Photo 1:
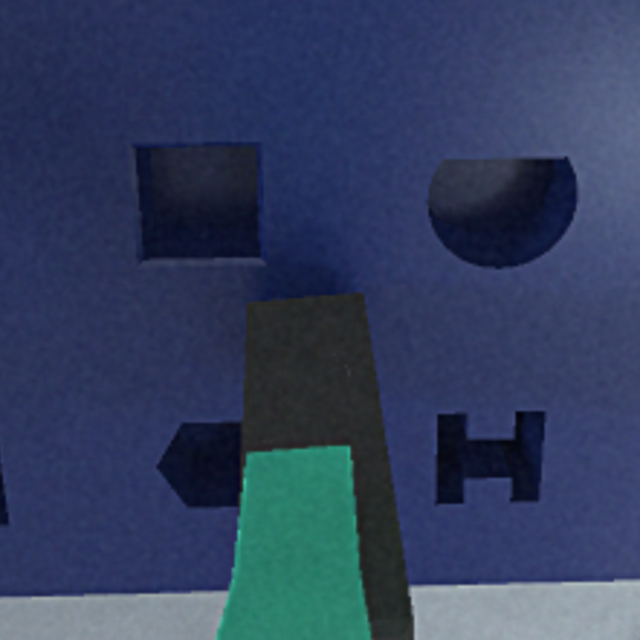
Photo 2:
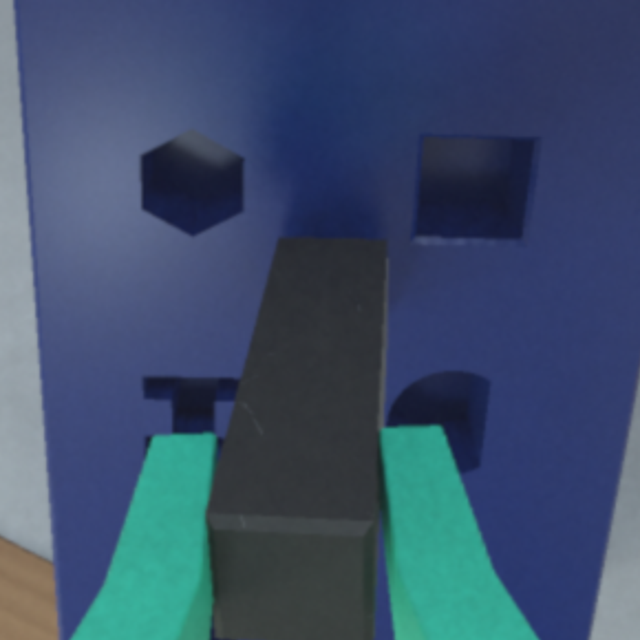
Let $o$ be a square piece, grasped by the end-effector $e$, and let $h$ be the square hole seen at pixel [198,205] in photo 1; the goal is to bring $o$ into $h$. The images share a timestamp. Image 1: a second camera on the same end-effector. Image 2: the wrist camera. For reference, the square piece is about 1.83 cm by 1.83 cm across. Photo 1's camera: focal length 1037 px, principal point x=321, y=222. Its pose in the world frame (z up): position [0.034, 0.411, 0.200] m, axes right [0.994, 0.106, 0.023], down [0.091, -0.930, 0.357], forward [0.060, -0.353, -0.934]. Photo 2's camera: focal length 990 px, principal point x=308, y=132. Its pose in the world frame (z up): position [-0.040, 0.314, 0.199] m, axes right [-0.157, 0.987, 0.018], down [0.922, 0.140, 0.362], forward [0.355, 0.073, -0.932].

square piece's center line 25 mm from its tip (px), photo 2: x=321, y=369
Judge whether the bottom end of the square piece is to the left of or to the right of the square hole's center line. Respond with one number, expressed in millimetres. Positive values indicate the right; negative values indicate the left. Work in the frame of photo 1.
19.4
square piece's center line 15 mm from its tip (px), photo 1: x=313, y=398
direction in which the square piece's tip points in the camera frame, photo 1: [-0.04, -0.46, 0.89]
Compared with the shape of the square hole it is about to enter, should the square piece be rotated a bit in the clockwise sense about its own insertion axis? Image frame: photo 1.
Yes
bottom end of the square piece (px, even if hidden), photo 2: x=334, y=282
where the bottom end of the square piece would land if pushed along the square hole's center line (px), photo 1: x=309, y=336
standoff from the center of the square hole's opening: 2.1 mm
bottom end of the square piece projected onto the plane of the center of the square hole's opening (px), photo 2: x=333, y=276
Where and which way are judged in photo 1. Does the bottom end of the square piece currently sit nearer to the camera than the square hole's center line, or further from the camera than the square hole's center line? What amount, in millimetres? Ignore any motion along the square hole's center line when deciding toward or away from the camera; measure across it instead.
20.8 mm further
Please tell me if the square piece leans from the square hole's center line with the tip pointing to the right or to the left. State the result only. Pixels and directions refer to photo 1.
left
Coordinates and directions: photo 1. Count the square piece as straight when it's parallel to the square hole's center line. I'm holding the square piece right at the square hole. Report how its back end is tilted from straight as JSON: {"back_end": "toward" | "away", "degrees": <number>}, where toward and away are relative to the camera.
{"back_end": "away", "degrees": 6.4}
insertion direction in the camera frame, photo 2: [-0.02, -0.36, 0.93]
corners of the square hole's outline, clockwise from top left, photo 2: x=424, y=138, x=536, y=142, x=523, y=242, x=415, y=239
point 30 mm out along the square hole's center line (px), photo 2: x=512, y=281
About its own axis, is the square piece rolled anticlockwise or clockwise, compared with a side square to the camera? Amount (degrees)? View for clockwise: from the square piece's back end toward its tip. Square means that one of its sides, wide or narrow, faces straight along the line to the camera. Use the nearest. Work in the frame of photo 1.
1.7 degrees anticlockwise
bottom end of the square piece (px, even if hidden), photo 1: x=309, y=342
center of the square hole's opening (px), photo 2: x=474, y=191
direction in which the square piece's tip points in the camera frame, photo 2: [0.10, -0.37, 0.92]
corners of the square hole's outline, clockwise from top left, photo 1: x=133, y=149, x=256, y=147, x=260, y=259, x=142, y=262
